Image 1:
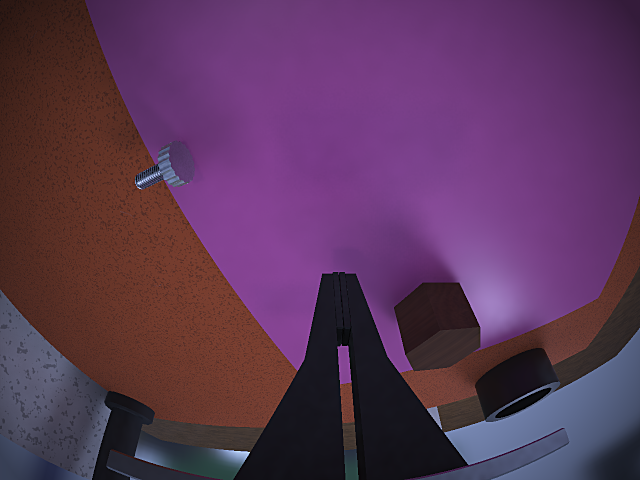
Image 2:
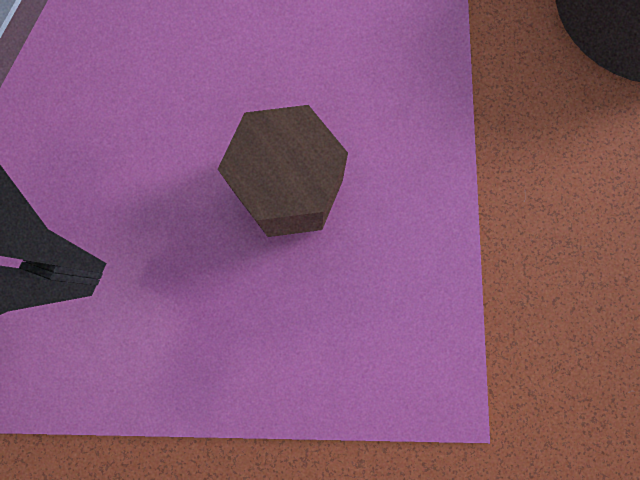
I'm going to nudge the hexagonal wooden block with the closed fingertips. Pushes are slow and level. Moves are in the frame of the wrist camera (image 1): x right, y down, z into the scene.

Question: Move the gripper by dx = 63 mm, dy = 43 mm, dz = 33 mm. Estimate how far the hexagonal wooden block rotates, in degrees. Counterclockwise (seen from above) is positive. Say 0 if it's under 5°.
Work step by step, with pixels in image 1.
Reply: The push goes from (337, 281) to (438, 342).
In image 1, it goes mostly right.
The center of mass is at (437, 327). Projected to the push's height, it's at (443, 344).
The push's line passes through the center of mass.
Pushing right, through the center of mass, slides it with almost no turn.
Answer: 0

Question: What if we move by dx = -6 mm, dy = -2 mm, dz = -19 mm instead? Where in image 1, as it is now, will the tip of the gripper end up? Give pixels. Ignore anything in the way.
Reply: (323, 284)

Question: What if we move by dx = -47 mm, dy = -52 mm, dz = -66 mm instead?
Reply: (147, 91)

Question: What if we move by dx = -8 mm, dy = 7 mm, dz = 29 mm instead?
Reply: (319, 287)
